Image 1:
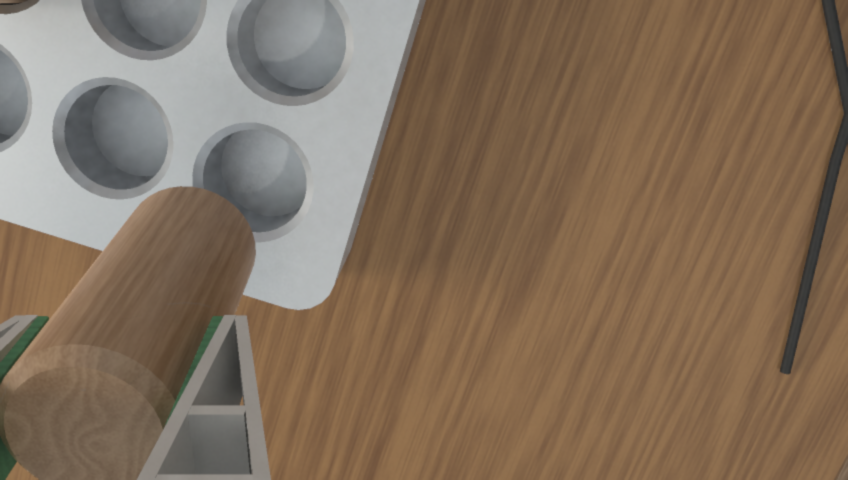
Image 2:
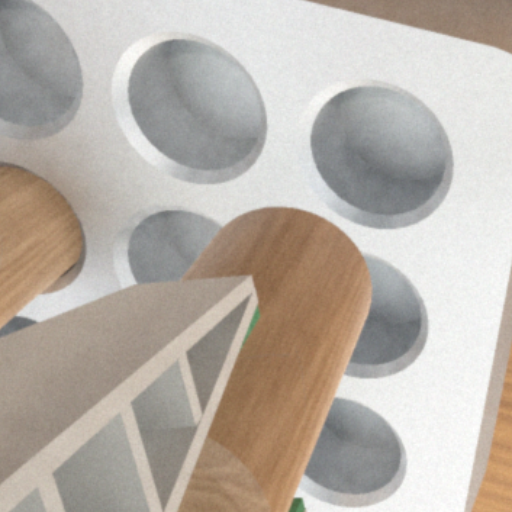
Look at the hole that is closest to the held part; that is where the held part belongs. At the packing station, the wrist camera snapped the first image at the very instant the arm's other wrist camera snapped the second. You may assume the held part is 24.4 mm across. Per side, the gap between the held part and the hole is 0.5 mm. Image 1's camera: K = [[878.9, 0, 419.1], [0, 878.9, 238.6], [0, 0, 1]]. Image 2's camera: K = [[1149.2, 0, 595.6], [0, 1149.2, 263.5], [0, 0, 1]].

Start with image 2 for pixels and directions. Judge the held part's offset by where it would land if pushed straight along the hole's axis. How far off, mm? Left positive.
-1.8 mm

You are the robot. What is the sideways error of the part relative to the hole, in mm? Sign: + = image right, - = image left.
+1.8 mm

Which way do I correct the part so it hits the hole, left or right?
left

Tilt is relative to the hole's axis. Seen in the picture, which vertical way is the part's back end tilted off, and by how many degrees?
Up, 4.1°

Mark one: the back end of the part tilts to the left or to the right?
right

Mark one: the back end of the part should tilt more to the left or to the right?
left
